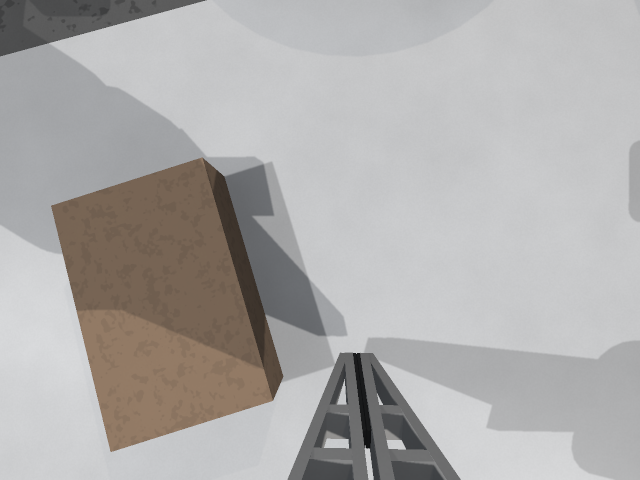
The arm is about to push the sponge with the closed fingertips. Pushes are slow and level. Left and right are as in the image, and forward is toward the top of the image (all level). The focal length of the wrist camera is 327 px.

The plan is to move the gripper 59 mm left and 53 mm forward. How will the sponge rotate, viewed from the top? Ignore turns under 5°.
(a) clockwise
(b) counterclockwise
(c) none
b
